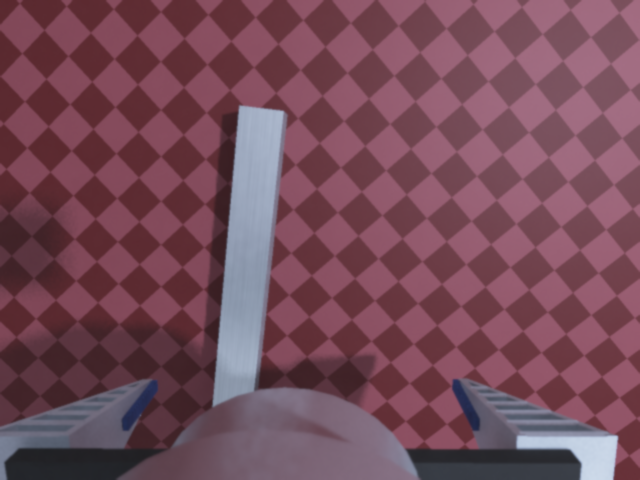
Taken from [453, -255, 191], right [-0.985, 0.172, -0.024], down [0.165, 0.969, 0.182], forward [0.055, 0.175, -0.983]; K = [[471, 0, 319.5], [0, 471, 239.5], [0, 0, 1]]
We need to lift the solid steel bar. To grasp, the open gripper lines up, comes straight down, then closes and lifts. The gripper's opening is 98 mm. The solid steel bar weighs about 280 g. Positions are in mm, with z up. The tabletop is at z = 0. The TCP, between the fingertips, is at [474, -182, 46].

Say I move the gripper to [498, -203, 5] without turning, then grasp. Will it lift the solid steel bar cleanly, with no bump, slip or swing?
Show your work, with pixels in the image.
Open fingertips: [127, 299] and [362, 297]
Their height above the table: 5 mm
Way in: clear.
The fingers overlap it by 11 mm from their tips.
Width at the pads: 16 mm
Once gripped, the pads press on it about 5° from head-on.
Weight: about 280 g
Center of mass: [246, 290], 4 mm horizontally from the middle of where it's gripped
The pads can hold that.
Answer: Yes
